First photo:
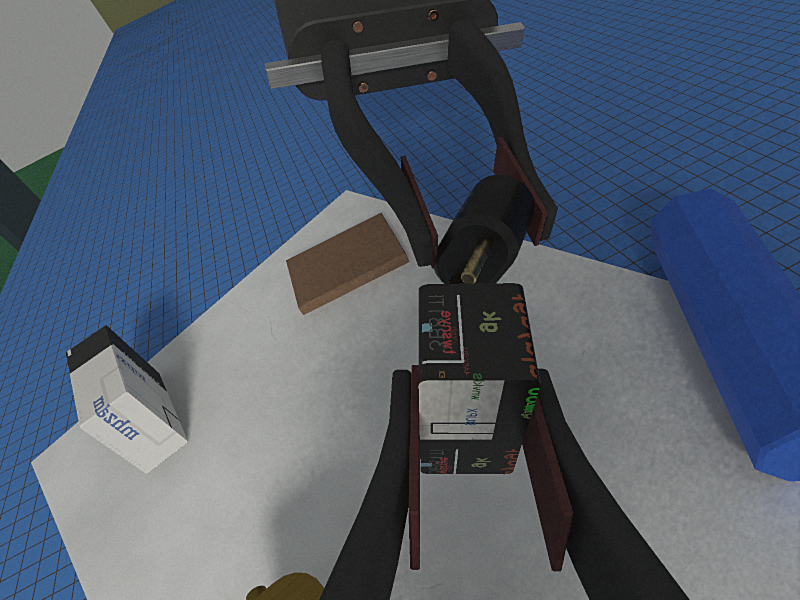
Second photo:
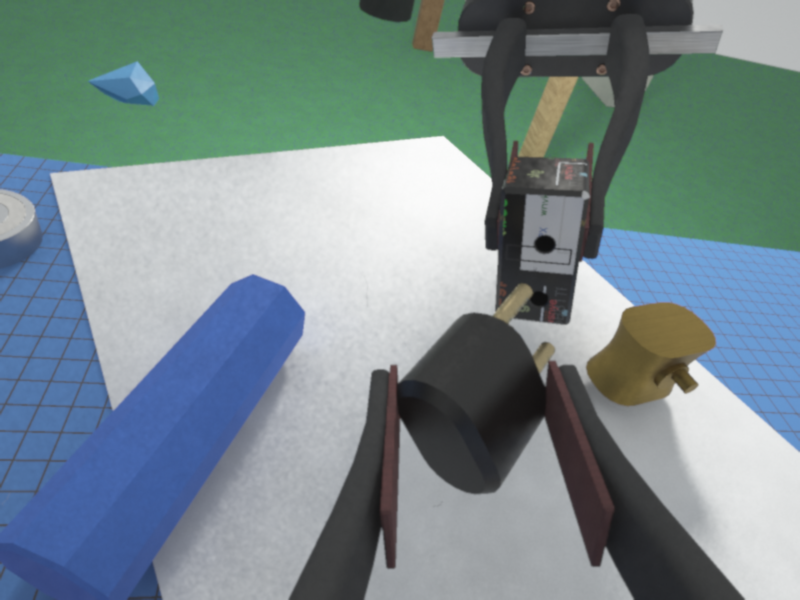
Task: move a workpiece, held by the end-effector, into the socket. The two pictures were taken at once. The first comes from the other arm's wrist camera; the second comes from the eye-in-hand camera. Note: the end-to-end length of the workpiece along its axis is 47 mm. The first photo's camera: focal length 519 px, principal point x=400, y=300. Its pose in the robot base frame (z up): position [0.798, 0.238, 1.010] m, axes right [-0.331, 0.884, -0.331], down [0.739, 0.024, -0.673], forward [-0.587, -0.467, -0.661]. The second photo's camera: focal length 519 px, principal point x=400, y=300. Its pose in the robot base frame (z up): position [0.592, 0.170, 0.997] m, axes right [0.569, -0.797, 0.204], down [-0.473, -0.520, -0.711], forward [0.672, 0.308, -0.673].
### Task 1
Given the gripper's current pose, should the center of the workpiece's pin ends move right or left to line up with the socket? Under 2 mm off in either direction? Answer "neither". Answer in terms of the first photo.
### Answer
neither
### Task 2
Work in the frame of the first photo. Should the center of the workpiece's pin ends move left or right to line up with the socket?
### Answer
right
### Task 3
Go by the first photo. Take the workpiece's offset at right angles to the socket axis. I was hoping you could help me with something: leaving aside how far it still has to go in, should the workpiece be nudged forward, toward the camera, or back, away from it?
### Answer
forward
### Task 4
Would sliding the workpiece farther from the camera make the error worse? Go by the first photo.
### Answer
Yes
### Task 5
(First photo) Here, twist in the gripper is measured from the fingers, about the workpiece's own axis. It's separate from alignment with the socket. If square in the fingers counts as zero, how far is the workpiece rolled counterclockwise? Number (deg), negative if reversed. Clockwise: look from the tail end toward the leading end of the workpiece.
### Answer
28
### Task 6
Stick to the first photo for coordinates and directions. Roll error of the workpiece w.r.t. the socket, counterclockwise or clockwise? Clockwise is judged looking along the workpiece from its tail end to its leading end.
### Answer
counterclockwise
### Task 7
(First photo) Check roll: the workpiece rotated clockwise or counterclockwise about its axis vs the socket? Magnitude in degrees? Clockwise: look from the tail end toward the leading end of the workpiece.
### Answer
24 degrees counterclockwise
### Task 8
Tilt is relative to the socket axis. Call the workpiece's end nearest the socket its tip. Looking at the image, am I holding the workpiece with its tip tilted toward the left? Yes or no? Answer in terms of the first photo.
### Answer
Yes
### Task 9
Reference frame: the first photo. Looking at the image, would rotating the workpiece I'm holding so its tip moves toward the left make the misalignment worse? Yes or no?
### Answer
Yes
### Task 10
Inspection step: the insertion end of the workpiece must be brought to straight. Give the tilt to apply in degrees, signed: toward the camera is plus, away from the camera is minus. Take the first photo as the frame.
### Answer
-8°
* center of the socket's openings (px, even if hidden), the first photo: x=458, y=346
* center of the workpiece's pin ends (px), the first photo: x=452, y=298
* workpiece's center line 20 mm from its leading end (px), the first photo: x=472, y=258
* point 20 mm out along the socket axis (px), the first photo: x=454, y=289
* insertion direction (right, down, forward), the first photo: [-0.02, 0.76, -0.65]
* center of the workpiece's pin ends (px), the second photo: x=537, y=318
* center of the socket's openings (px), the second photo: x=541, y=273
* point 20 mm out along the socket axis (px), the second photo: x=536, y=312
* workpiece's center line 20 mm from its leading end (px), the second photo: x=501, y=366
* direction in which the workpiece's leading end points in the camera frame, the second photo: [0.60, -0.57, 0.57]
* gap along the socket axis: 19.0 mm
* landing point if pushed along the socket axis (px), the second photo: x=542, y=281
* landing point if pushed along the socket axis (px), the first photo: x=456, y=353
